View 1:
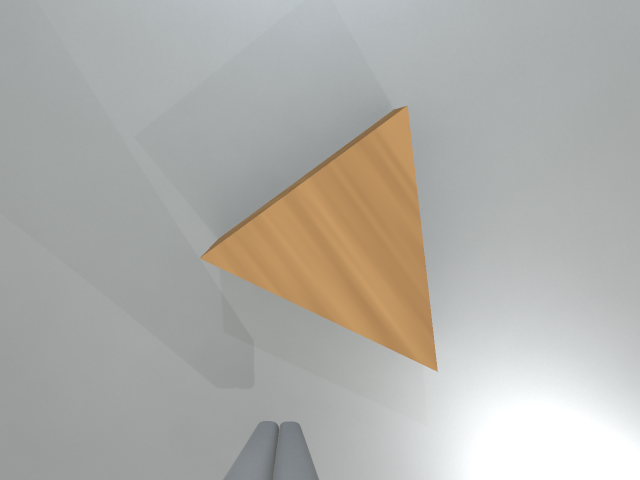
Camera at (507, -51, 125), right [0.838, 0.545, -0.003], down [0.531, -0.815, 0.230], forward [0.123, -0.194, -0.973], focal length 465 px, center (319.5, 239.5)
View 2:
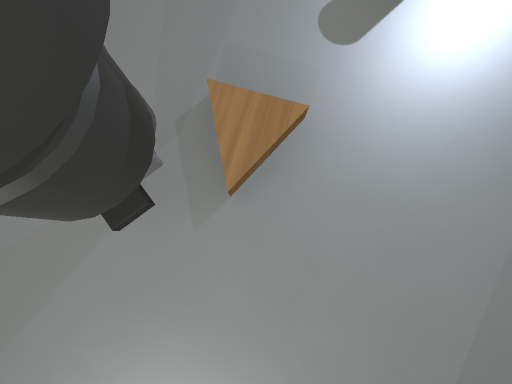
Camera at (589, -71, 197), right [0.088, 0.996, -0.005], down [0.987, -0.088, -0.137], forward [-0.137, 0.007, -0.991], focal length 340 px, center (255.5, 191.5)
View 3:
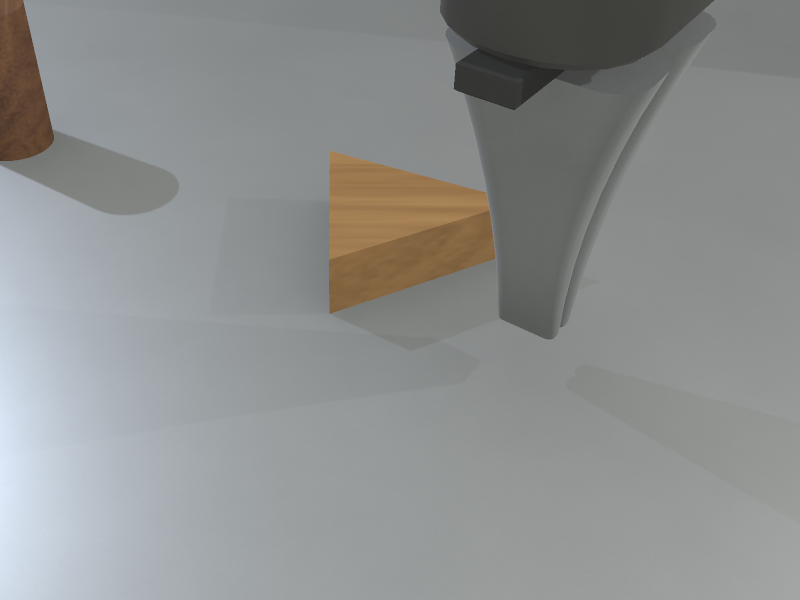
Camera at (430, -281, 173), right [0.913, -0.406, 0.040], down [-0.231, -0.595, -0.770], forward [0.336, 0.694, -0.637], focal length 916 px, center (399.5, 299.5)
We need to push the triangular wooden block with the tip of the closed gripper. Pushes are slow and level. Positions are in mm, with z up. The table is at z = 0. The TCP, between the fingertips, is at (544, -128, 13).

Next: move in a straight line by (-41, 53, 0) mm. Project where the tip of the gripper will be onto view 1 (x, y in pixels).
(249, 206)

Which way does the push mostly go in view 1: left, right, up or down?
up

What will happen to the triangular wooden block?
It slides, and turns clockwise by about 40° (seen from above).
